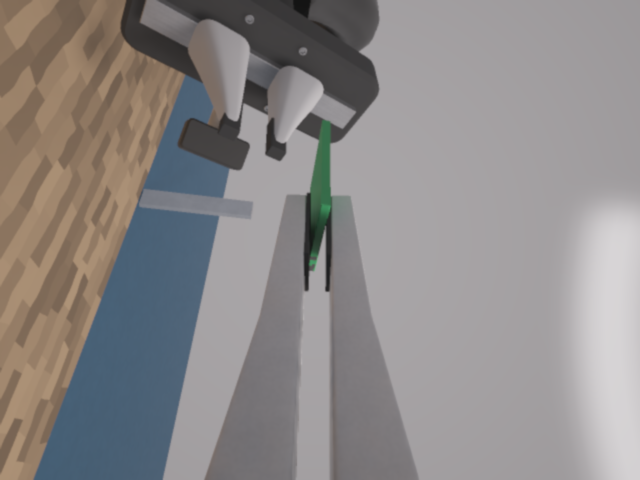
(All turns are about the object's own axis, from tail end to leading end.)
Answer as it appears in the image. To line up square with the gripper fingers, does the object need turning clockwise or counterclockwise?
Counterclockwise
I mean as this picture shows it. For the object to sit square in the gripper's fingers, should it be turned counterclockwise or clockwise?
Counterclockwise
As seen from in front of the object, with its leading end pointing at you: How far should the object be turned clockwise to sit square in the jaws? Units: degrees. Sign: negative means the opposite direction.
8
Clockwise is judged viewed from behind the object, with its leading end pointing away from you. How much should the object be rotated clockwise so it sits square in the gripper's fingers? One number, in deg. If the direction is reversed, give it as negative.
-8
